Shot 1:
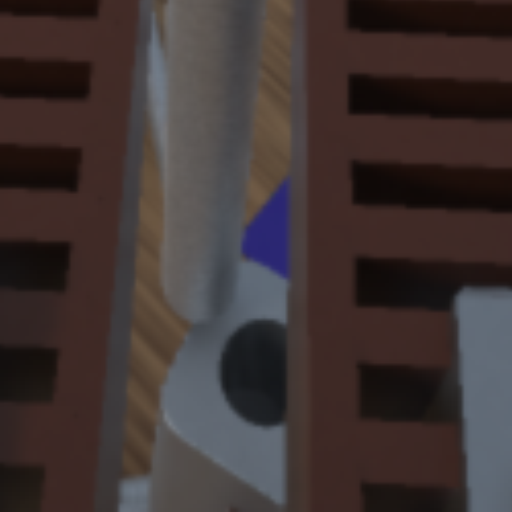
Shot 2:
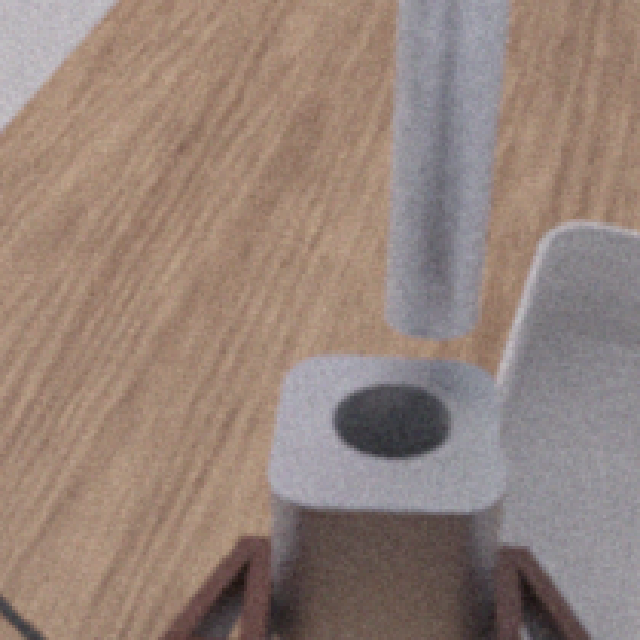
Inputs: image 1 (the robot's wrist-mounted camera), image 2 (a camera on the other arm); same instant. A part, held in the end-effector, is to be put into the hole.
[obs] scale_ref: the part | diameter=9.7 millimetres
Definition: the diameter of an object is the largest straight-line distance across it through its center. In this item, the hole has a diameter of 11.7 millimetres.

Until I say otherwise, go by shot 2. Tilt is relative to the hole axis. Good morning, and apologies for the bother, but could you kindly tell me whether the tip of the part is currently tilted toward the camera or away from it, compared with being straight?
Toward
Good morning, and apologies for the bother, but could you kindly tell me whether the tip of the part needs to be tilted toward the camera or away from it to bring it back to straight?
Away
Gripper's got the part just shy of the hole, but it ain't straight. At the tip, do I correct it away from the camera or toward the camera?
Away
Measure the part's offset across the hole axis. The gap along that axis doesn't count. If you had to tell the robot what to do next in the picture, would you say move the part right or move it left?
I'd say move it left.
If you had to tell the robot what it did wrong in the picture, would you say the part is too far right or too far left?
I'd say it's too far right.
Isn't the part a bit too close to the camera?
No
